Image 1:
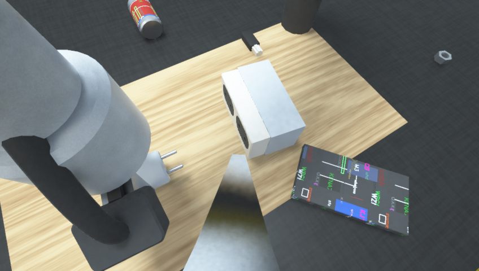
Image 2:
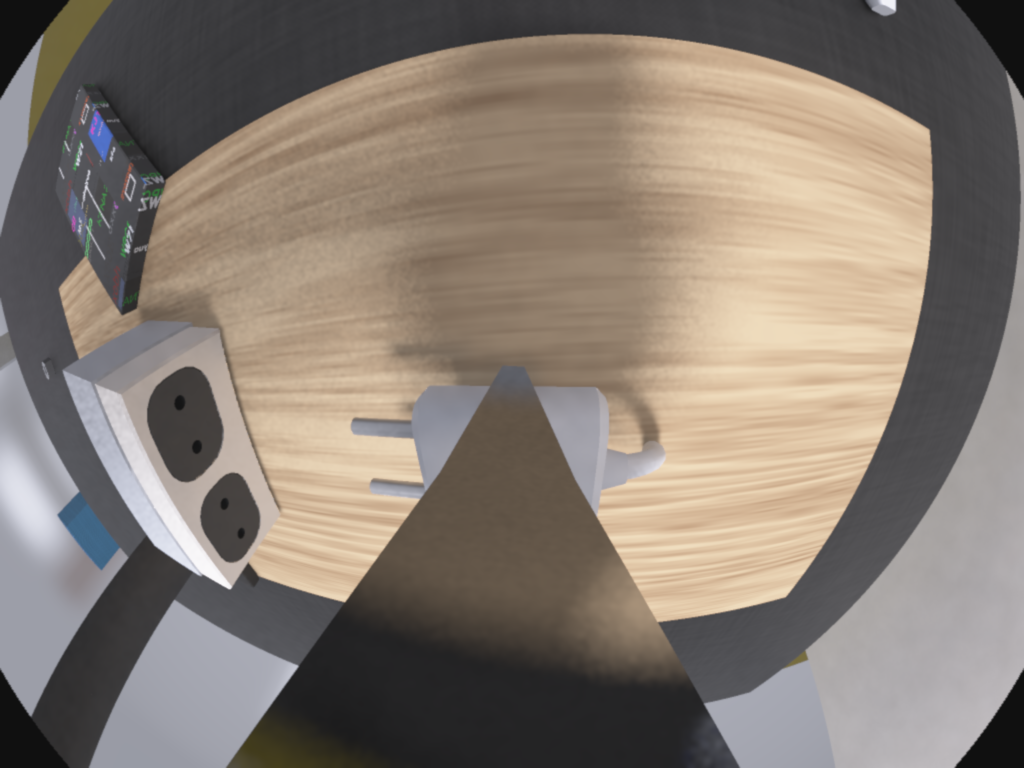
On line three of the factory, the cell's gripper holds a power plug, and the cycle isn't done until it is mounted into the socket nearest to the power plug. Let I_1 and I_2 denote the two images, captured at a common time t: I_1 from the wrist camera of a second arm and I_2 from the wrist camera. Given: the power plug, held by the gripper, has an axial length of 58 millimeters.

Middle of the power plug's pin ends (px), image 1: (179, 158)
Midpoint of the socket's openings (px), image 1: (242, 132)
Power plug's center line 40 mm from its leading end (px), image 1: (144, 173)
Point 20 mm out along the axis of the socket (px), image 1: (226, 137)
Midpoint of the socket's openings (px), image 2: (188, 425)
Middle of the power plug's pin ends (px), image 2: (363, 457)
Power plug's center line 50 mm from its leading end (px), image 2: (564, 468)
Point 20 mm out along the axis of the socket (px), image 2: (220, 436)
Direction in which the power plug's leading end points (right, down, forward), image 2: [-0.99, -0.01, 0.10]
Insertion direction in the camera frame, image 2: [-0.99, -0.12, 0.05]
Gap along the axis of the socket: 78 mm
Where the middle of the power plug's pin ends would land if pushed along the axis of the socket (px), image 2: (182, 411)
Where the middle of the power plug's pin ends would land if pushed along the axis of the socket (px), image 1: (243, 136)
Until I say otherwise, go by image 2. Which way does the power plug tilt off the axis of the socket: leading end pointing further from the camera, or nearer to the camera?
Further
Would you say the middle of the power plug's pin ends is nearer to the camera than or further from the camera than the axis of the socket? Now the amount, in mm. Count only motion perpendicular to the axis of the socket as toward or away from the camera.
Nearer, 4 mm
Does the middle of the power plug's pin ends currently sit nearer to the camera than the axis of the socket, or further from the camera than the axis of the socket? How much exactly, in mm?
Nearer, 4 mm
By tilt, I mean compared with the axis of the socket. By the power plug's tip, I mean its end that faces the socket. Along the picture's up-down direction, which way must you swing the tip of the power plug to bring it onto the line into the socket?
Upward
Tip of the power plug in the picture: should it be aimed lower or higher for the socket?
higher
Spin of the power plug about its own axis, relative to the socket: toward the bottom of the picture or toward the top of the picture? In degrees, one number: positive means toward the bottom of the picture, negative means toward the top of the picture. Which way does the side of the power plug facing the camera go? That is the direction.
-2
